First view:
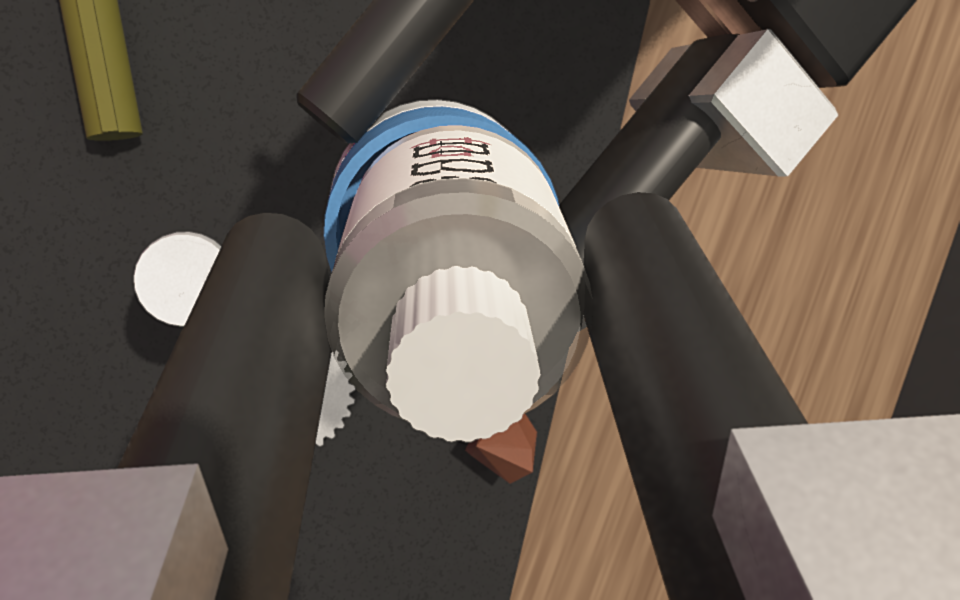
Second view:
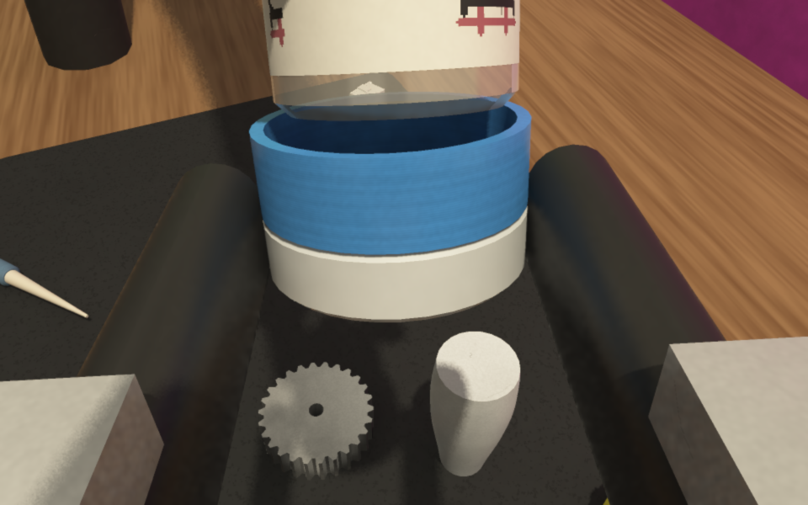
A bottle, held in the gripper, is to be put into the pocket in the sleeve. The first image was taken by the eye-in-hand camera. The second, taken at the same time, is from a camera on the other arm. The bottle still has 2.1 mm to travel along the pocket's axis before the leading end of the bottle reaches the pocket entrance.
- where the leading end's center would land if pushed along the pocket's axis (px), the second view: (397, 122)
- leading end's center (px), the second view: (396, 108)
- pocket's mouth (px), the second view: (390, 118)
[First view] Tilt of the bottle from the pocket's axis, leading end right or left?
right
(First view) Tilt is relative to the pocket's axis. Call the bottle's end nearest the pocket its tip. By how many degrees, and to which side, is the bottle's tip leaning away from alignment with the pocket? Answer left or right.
6 degrees, right
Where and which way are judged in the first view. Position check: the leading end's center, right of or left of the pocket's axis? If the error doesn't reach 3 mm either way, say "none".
none
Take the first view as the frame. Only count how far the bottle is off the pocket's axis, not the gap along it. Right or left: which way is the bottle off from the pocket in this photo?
It's off to the right.
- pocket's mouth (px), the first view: (445, 236)
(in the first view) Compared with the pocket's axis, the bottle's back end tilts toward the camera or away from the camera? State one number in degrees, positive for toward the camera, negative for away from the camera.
-4
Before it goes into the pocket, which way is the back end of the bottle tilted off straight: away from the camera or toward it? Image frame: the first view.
The back end is tilted 4° away from the camera.
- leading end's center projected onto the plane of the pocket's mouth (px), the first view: (452, 220)
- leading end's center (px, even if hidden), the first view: (454, 223)
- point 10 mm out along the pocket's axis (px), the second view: (386, 49)
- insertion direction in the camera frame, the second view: [0.04, 0.90, 0.42]
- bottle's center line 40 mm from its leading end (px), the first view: (461, 337)
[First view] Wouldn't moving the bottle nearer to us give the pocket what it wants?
No
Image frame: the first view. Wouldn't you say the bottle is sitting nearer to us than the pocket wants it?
Yes
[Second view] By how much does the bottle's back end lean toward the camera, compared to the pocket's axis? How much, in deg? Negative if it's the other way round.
-7
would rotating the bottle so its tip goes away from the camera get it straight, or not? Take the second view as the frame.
yes
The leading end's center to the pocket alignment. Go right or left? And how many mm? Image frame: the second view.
left, 1.0 mm
